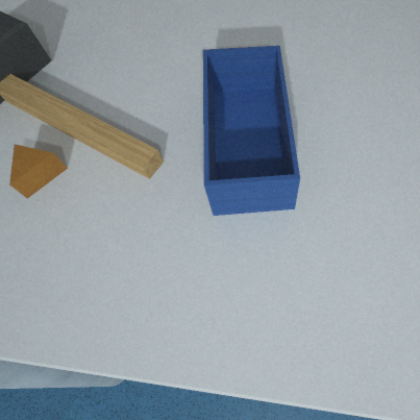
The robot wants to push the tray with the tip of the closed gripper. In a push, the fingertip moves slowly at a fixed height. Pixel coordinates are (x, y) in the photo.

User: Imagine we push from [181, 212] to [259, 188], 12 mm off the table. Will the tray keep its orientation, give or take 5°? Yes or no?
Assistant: No
